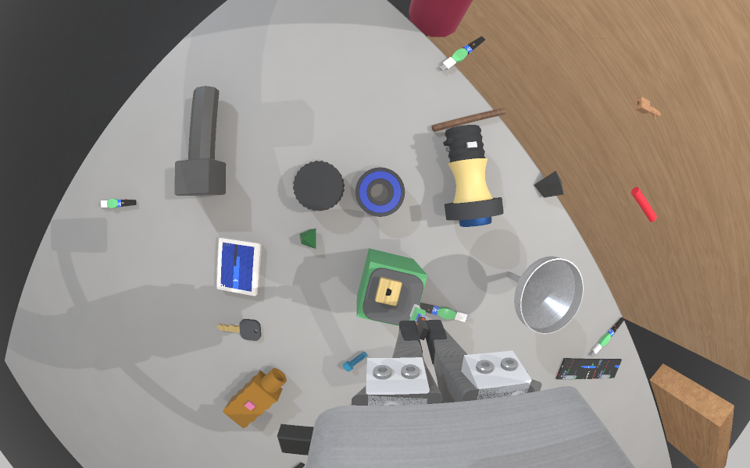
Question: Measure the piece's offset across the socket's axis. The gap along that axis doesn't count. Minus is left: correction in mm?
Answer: -14.9 mm

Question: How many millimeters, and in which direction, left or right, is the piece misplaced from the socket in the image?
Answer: 14.9 mm, right

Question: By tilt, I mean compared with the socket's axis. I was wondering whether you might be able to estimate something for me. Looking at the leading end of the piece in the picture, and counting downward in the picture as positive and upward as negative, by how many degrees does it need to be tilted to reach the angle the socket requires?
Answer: -2°

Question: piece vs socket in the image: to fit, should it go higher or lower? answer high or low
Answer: high

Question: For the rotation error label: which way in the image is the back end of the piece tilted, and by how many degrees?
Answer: Left, 6°

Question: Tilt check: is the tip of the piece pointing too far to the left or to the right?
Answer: right
